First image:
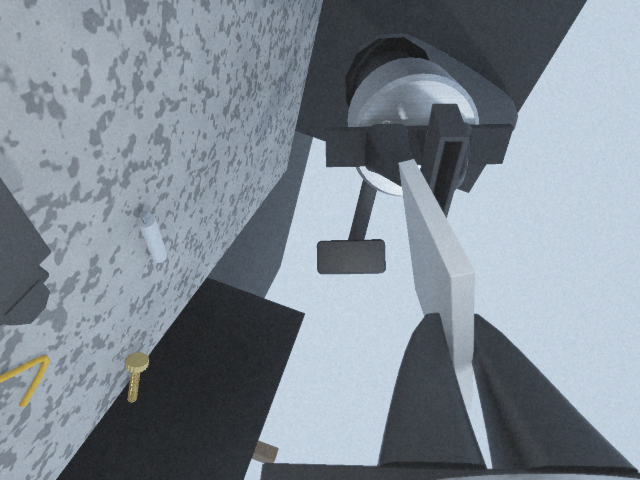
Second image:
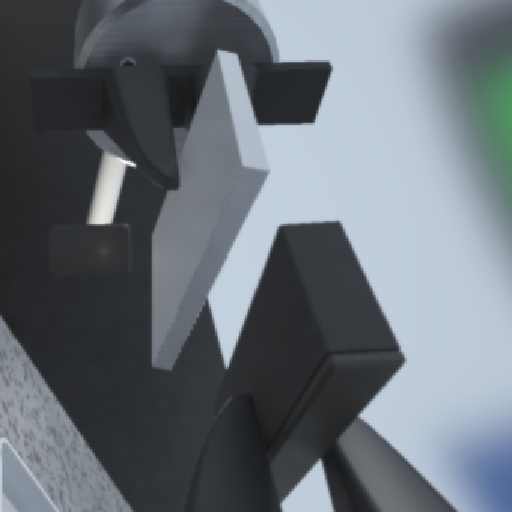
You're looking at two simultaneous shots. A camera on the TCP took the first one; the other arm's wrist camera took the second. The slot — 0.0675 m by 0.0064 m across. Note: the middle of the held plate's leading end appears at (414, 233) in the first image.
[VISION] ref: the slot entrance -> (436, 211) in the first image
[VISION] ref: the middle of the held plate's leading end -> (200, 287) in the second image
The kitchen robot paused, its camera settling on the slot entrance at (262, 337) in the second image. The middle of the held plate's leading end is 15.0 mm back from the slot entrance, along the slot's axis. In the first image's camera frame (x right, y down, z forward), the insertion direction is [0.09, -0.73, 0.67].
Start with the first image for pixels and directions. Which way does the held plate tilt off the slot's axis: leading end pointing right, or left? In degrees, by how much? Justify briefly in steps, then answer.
Leading end at (414, 233)
50 mm back along its center line: (454, 332)
If it were straight, that would be at (427, 345)
The difference has a component of 28.4 px right
At about 3.37 px/mm, that's 28.4 / 3.37 = 8.4 mm
Its rear end leans asin(8.4 / 50) = 10° that way, so its leading end points left
So: Left, 10°
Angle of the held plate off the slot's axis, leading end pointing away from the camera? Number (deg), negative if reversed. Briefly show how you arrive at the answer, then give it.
If it were straight, the held plate would be seen about 45° from end-on
It's seen about 40° from end-on
Its rear end leans 45 - 40 = 5° toward the camera, so its leading end points away from the camera
So: 5
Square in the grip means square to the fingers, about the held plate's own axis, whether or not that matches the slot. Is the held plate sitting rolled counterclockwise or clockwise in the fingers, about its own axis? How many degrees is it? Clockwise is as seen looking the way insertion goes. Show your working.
Across its leading end, its midline runs from (407, 234) to (421, 231)
Square in the fingers, that would run from (407, 233) to (421, 233)
So it's rolled about 12° counterclockwise
So: Counterclockwise, 12°
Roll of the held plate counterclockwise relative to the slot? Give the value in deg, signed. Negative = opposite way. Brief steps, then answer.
Across its leading end, its midline runs from (407, 234) to (421, 231)
Matched to the slot, that would run from (407, 233) to (421, 233)
So it's rolled about 12° counterclockwise
So: 12
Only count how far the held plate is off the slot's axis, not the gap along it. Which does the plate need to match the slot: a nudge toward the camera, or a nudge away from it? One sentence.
It needs a nudge away from the camera.
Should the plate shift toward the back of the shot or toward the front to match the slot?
Toward the back
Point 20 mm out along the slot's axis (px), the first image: (442, 244)
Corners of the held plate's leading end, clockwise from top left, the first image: (398, 162), (413, 158), (426, 287), (415, 289)
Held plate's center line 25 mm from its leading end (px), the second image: (194, 222)
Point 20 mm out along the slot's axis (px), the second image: (241, 266)
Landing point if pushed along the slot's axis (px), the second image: (212, 341)
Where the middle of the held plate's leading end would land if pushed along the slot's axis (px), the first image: (411, 209)
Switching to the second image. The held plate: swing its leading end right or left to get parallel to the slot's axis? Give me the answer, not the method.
Right
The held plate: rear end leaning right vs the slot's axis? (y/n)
Yes
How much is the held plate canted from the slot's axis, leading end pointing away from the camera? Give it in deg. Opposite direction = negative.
-10
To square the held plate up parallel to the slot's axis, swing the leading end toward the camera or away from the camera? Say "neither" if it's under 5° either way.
Away
